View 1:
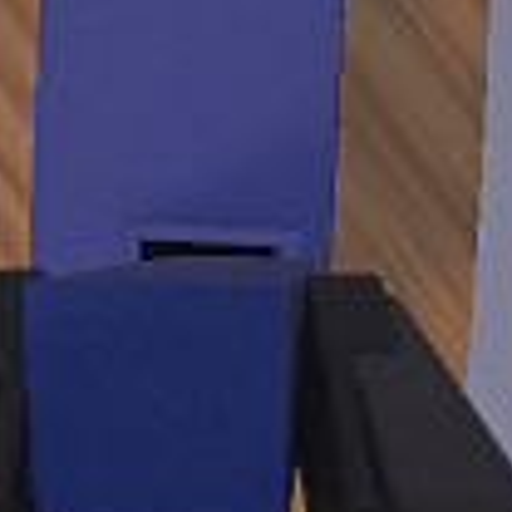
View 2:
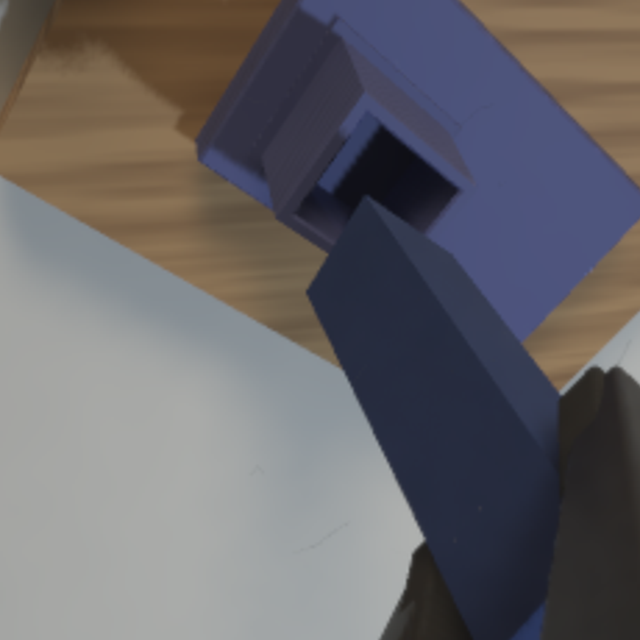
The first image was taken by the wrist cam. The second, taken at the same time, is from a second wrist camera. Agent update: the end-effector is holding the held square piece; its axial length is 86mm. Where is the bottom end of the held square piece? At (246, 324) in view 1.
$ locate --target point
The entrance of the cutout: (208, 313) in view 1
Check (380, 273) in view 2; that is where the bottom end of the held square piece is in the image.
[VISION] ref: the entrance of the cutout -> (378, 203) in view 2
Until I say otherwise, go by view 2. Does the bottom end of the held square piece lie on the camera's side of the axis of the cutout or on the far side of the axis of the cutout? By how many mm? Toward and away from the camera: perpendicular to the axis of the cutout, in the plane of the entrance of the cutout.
far side, 2.7 mm
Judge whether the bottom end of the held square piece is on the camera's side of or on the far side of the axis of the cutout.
far side
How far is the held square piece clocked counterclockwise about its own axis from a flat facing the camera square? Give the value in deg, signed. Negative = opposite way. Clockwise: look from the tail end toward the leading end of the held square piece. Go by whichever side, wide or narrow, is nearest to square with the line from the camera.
24
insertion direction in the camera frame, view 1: [0.04, -0.23, 0.97]
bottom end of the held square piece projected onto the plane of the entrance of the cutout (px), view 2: (363, 224)
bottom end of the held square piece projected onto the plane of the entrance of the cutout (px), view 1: (239, 314)
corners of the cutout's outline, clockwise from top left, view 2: (367, 114), (459, 191), (388, 279), (295, 215)
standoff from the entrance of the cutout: 16.2 mm
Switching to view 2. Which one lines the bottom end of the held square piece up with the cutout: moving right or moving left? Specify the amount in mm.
right, 3.9 mm
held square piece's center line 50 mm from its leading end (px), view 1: (208, 361)
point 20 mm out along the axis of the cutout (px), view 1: (213, 325)
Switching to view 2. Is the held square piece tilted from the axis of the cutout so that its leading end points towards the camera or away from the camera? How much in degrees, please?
away, 4°
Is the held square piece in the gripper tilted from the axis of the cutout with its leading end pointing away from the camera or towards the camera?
away
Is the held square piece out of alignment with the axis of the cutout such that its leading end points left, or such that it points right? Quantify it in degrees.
left, 7°
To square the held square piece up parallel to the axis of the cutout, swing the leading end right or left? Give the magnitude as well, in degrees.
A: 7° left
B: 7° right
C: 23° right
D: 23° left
B
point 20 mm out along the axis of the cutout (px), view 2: (401, 263)
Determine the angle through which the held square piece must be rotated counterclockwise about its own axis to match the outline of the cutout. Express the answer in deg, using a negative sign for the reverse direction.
-2
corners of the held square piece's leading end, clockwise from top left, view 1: (180, 255), (315, 258), (311, 393), (179, 388)
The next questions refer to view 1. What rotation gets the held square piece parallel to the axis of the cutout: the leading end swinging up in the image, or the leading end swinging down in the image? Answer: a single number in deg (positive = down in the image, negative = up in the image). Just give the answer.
-1
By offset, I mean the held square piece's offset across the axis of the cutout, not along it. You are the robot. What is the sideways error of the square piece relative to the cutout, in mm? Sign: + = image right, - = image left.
+4.7 mm
